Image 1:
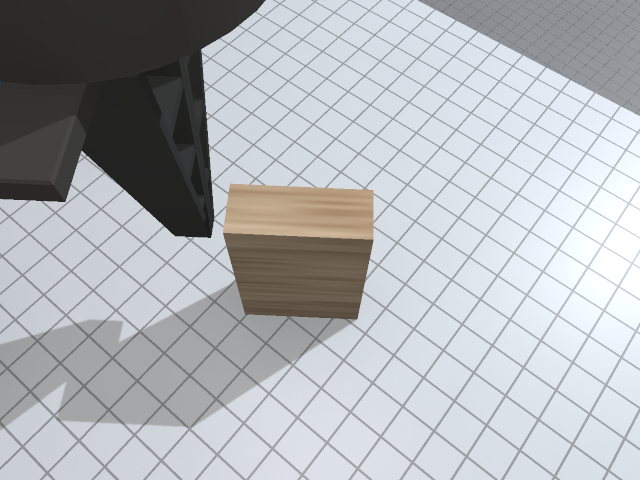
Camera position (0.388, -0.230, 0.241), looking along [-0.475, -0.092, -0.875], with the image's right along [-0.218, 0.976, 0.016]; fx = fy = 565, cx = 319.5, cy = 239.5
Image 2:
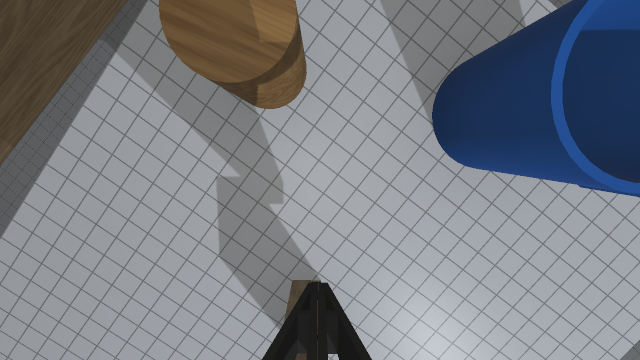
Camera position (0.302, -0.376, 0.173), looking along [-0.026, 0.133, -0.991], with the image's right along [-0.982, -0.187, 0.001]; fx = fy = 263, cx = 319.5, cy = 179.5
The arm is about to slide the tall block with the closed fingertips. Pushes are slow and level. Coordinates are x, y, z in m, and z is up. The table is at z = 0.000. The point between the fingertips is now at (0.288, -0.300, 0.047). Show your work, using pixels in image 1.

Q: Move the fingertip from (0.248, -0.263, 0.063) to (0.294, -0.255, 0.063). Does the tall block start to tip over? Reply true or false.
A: Center of mass: (301, 259)
Path: (307, 138) to (300, 239)
The push is 0.063 m up, and the edge of the base is 0.010 m past the center of mass.
Tipping takes table friction over about 0.2, and most tables have more.
Answer: true
